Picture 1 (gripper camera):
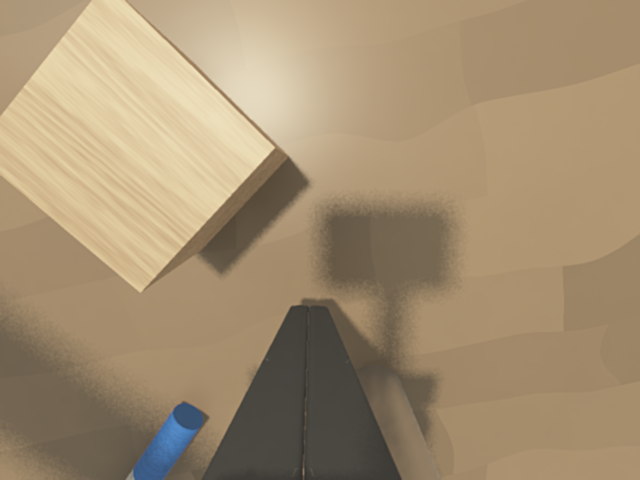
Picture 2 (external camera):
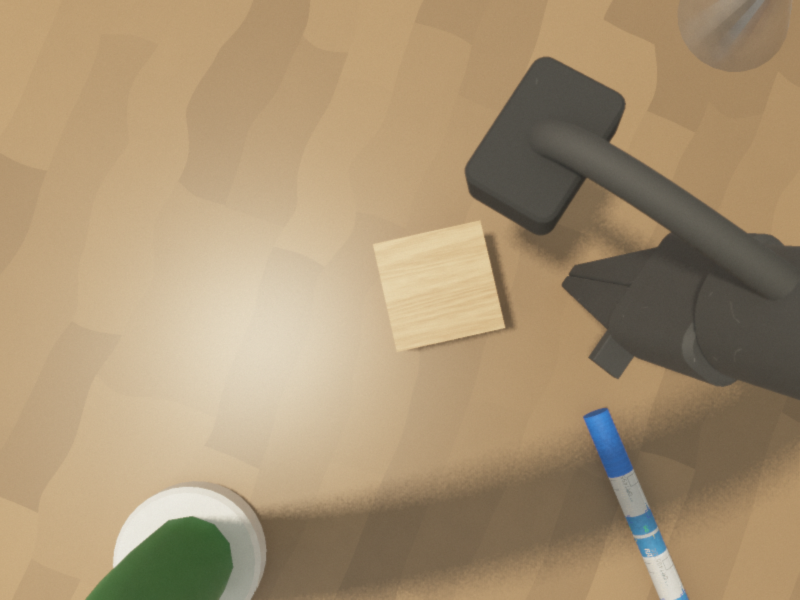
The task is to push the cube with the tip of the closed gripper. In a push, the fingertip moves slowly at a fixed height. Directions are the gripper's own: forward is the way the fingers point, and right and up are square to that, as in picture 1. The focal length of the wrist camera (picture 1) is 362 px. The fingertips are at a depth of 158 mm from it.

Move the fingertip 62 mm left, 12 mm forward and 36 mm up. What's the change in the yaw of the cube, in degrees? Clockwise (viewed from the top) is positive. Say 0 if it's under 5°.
26

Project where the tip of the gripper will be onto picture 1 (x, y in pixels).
(161, 219)

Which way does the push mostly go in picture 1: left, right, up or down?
left

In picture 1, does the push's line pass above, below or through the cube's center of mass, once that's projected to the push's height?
Below it
